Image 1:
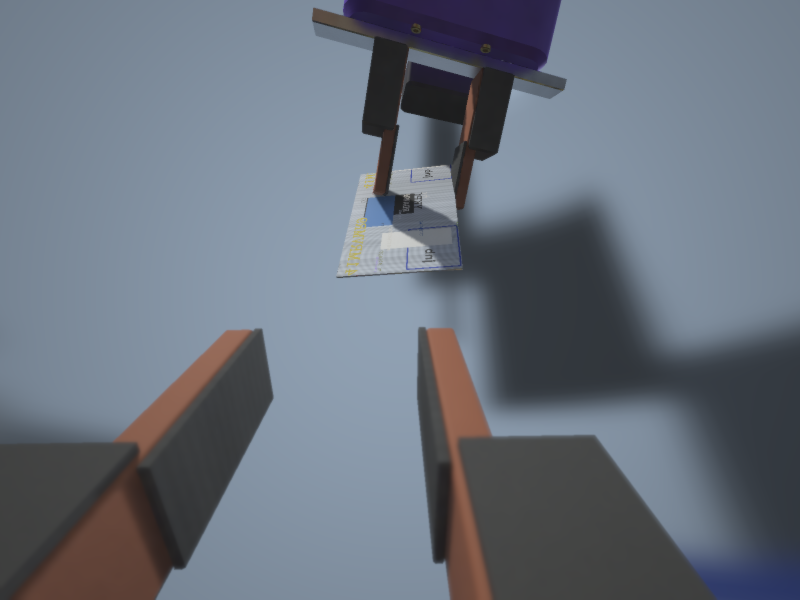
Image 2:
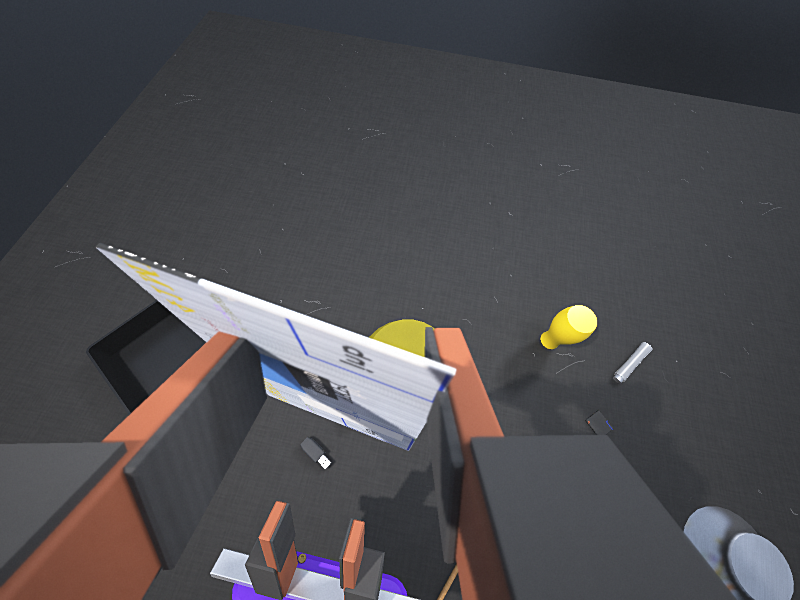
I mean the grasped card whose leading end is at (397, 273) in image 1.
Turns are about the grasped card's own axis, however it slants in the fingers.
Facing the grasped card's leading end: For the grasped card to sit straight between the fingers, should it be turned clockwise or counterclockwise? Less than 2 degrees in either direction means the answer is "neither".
clockwise
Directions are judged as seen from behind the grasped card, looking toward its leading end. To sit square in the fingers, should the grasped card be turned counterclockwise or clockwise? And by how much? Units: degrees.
counterclockwise, 21 degrees
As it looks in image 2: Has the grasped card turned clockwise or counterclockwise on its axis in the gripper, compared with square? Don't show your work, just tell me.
clockwise
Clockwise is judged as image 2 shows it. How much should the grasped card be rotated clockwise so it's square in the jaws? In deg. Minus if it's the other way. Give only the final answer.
-21
